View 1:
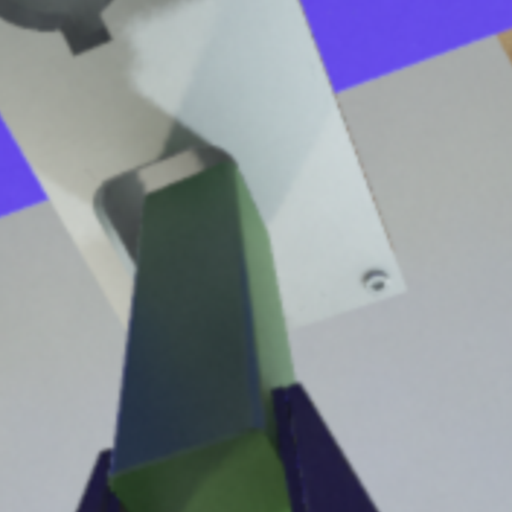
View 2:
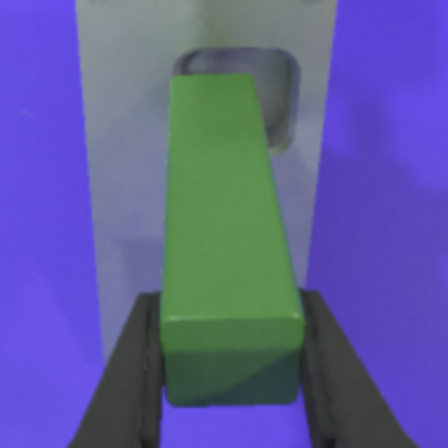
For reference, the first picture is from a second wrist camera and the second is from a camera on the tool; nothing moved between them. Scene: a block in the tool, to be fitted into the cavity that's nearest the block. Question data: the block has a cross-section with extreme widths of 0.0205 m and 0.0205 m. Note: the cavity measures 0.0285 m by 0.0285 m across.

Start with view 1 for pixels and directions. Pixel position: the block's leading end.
[206, 216]

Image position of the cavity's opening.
[181, 222]

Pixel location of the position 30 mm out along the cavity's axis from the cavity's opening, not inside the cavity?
[184, 317]

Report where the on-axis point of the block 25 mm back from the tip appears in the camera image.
[209, 289]

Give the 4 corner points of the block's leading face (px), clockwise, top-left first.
[140, 195], [232, 157], [272, 237], [183, 272]

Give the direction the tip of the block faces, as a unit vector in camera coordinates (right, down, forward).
[0.04, -0.38, 0.92]

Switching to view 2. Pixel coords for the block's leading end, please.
[212, 109]

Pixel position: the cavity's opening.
[235, 104]

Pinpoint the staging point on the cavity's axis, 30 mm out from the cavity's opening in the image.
[244, 177]

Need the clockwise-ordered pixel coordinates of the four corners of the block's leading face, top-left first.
[169, 74], [254, 72], [252, 141], [173, 144]

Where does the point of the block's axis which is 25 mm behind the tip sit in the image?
[217, 172]

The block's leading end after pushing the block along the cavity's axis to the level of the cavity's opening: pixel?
[212, 105]

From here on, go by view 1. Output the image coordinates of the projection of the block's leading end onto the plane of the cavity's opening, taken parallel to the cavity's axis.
[206, 212]

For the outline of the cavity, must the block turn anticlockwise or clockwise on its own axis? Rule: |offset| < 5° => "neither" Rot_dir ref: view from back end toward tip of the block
neither

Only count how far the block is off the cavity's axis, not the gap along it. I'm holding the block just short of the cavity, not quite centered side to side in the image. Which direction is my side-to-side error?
Rightward.

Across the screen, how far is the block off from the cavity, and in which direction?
5 mm to the right

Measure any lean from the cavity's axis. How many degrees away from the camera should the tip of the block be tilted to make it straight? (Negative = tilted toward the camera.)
-2°

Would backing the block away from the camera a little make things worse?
No

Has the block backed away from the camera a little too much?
No
